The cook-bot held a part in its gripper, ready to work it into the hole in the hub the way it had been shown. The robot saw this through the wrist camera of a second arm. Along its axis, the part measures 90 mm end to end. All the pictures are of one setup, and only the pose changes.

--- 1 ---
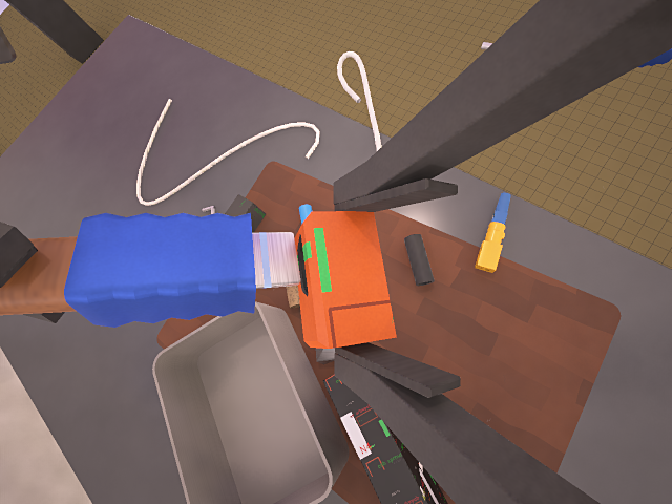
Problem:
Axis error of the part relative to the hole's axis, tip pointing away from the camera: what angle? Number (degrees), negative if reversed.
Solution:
0
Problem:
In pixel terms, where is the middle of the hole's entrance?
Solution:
(301, 266)

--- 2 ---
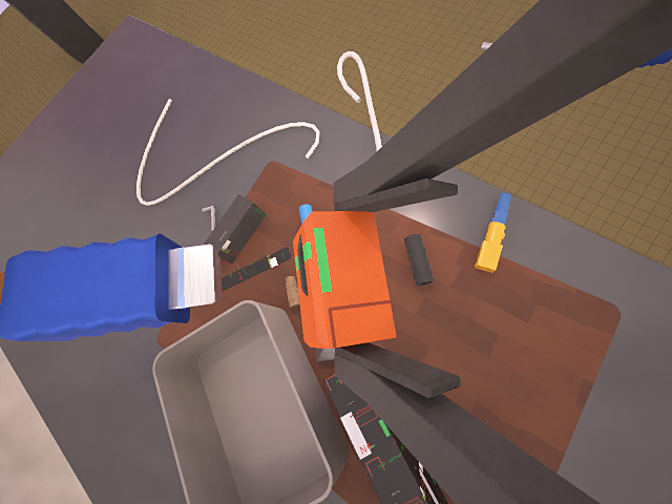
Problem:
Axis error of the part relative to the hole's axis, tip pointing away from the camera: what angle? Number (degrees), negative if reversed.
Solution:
-15
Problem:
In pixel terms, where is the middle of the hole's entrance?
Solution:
(301, 266)
